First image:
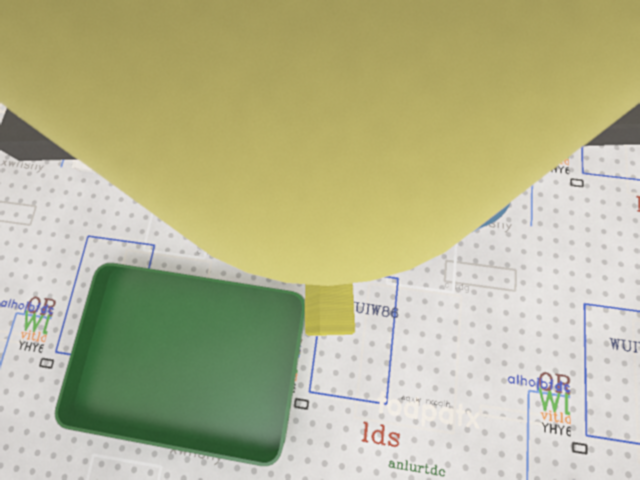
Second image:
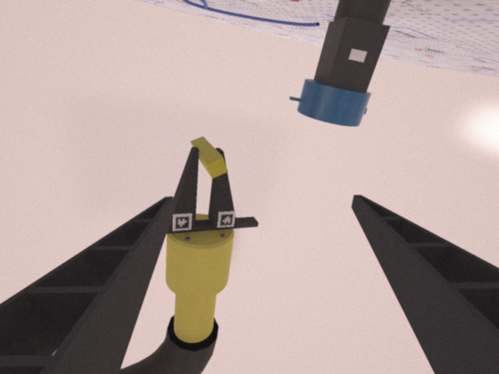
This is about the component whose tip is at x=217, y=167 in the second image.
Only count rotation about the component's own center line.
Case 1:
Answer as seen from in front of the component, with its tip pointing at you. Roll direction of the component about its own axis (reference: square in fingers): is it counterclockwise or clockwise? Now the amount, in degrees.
counterclockwise, 25 degrees
